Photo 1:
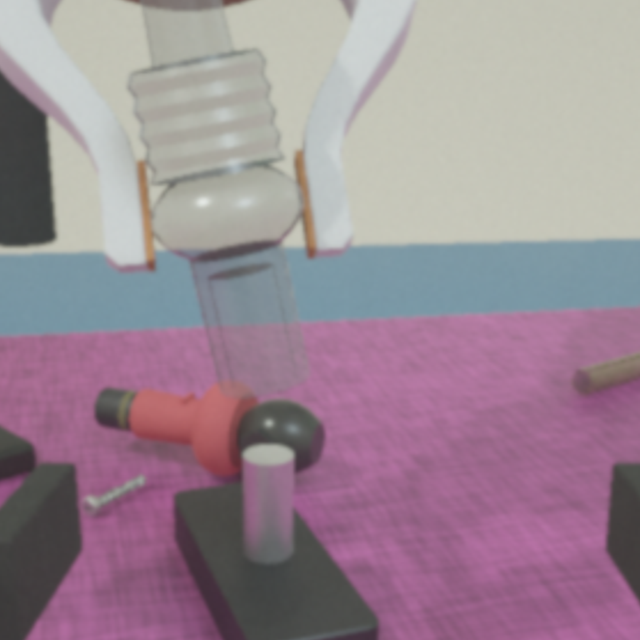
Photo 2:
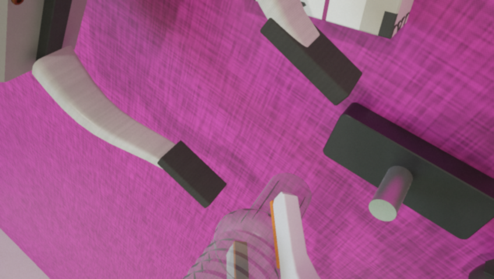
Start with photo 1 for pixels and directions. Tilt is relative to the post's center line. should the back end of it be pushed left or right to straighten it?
right

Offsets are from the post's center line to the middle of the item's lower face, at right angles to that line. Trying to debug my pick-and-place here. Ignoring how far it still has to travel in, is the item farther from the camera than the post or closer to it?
Closer

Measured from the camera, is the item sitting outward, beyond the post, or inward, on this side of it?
Inward

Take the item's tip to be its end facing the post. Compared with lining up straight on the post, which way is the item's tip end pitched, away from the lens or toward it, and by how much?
Toward the lens, 3°

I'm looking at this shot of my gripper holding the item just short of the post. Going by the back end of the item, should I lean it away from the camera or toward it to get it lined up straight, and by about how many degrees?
Toward the camera, 3°
